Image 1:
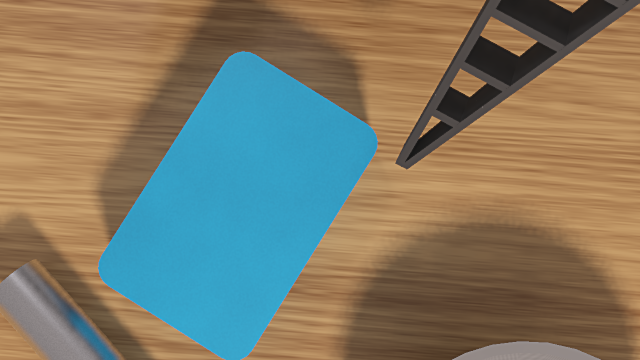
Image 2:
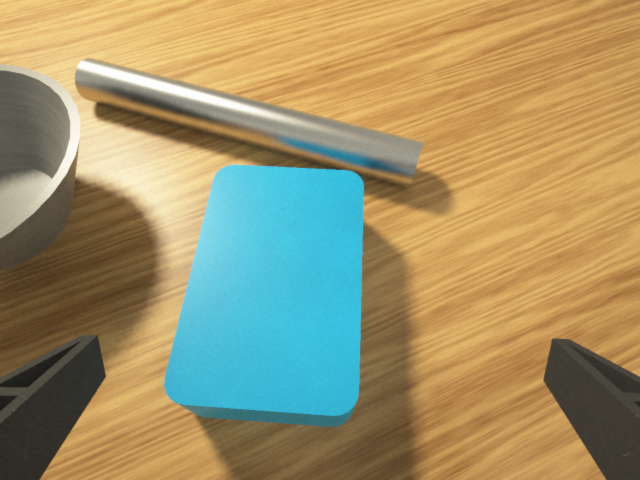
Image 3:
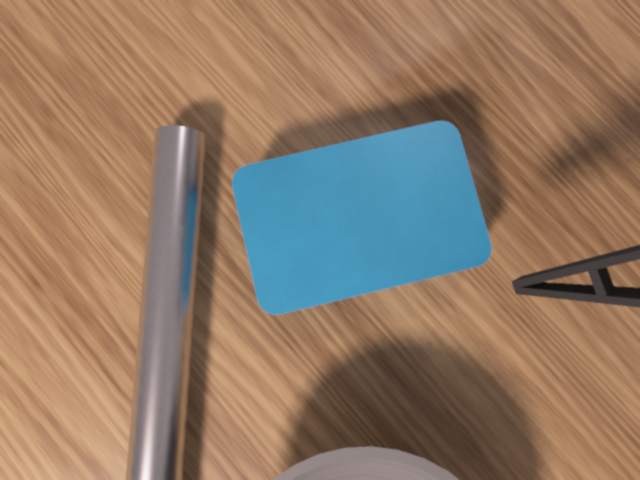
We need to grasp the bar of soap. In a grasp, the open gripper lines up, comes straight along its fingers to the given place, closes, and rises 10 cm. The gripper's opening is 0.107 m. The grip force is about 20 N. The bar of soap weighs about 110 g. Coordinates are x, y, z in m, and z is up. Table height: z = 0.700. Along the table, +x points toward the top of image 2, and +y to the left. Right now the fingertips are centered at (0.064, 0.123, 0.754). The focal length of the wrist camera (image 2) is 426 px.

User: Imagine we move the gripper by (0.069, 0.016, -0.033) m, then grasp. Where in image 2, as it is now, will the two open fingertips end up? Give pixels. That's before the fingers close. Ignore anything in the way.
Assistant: (144, 201) and (418, 202)

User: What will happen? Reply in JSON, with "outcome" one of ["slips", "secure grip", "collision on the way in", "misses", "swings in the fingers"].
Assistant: {"outcome": "secure grip"}

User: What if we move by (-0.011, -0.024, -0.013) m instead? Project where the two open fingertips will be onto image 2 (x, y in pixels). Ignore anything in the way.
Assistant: (206, 412) and (630, 416)

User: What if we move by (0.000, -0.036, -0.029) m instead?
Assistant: (264, 381) and (623, 384)
